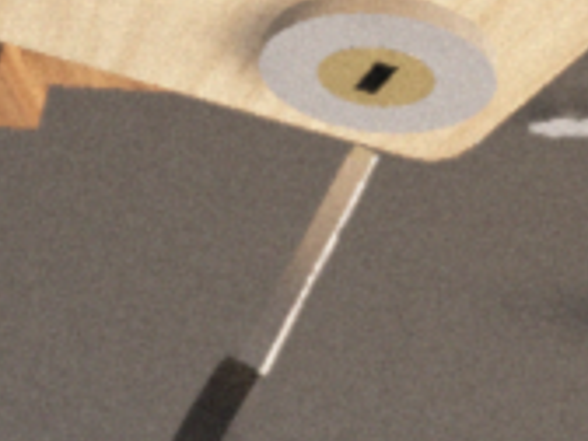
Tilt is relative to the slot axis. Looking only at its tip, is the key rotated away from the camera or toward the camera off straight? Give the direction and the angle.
Away from the camera, 7°

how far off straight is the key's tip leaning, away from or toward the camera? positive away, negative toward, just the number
+7°

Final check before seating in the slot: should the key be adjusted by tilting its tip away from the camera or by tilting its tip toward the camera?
It should be adjusted by tilting its tip 7° toward the camera.

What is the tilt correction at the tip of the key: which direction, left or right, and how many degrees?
Left, 19°

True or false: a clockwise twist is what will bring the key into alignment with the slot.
True

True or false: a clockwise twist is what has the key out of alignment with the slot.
False
